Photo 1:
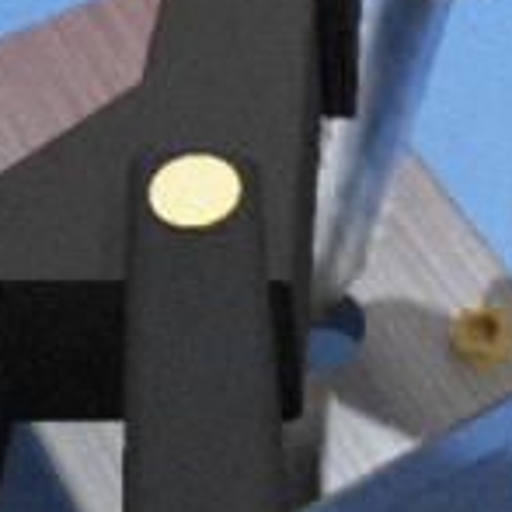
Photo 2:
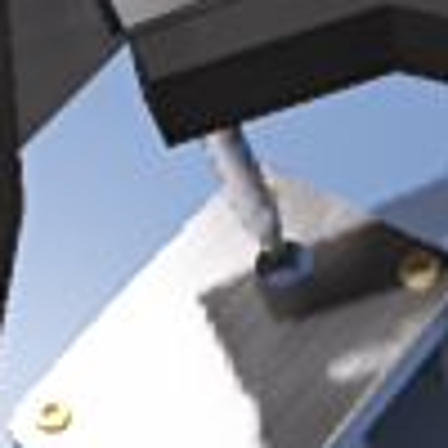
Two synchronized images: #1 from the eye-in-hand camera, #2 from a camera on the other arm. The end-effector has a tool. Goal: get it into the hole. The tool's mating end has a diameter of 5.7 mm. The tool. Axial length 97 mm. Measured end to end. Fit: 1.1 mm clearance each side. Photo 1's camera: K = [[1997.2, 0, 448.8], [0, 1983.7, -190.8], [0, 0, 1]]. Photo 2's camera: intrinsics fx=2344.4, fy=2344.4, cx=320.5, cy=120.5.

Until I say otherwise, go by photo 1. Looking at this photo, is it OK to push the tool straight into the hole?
No. Swing the tool's top 14° to the left and 8° toward the viewer, pivoting on its leading end. Then slide it straight in.
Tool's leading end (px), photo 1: (315, 321)
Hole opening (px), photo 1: (315, 326)
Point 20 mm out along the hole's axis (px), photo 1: (304, 168)
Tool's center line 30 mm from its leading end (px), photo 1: (401, 34)
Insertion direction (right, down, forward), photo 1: [-0.01, 0.75, 0.66]
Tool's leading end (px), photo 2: (281, 262)
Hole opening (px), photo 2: (283, 262)
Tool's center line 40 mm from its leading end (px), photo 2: (174, 38)
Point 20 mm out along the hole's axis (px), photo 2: (267, 166)
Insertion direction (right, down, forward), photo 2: [0.09, 0.67, 0.74]
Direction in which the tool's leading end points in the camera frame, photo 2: [0.33, 0.74, 0.59]
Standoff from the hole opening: 0 mm
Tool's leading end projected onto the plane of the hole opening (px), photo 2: (281, 263)
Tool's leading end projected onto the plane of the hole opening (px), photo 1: (315, 323)
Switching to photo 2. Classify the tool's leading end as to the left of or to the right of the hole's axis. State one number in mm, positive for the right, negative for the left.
0
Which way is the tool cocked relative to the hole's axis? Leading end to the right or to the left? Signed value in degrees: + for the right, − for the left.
+12
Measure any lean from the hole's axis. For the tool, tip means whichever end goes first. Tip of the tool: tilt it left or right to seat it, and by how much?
Left by 12°
